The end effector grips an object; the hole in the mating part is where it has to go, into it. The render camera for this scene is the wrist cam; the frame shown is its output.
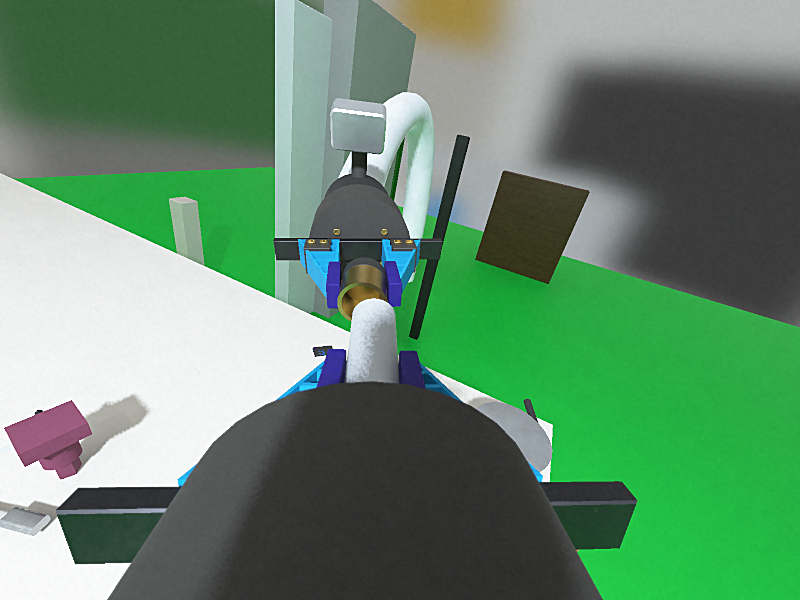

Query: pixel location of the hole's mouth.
[362, 304]
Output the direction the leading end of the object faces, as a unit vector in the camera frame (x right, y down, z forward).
[-0.05, -0.55, 0.83]
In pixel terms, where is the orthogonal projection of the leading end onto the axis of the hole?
[361, 314]
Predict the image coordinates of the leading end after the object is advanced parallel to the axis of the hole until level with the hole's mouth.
[374, 304]
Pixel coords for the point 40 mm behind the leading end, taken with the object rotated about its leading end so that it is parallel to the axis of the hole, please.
[372, 371]
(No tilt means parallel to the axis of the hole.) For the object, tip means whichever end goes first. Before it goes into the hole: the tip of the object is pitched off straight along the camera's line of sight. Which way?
Toward the lens
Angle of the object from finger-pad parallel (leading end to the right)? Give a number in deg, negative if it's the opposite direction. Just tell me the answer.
0
